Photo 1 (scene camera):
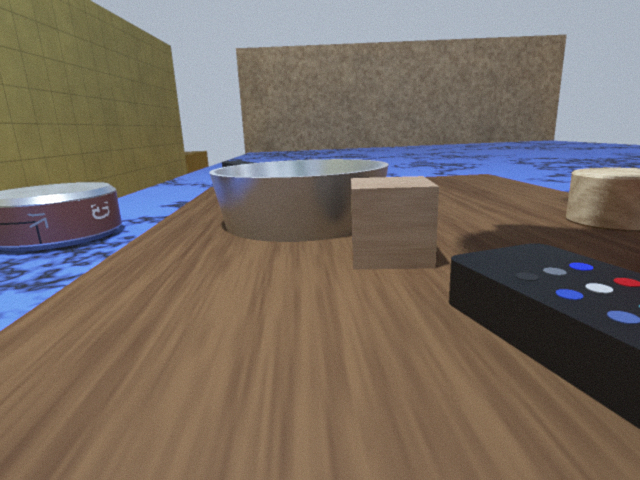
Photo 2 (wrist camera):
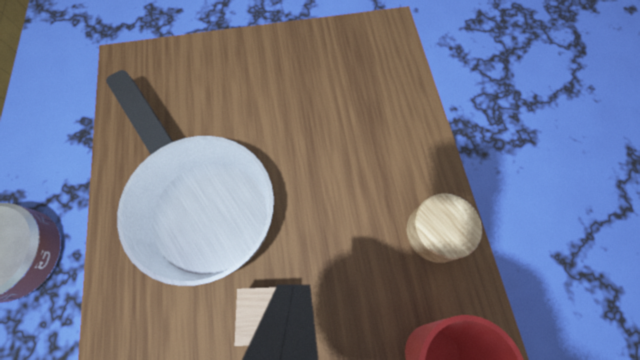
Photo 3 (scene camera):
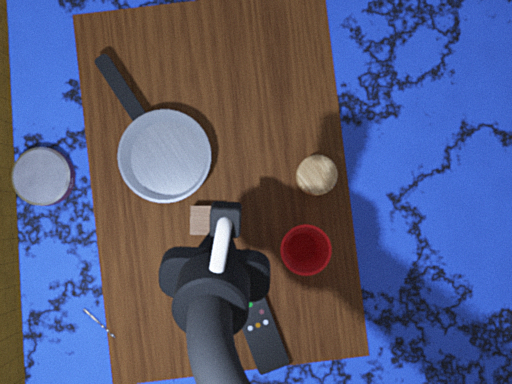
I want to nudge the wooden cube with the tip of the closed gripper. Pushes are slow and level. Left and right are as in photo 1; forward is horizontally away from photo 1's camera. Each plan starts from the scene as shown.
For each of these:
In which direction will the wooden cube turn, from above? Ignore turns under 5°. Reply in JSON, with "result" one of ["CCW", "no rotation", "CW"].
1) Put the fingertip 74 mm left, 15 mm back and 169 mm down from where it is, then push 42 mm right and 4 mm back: {"result": "CCW"}
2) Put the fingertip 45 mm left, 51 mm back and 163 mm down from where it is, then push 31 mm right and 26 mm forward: {"result": "CCW"}
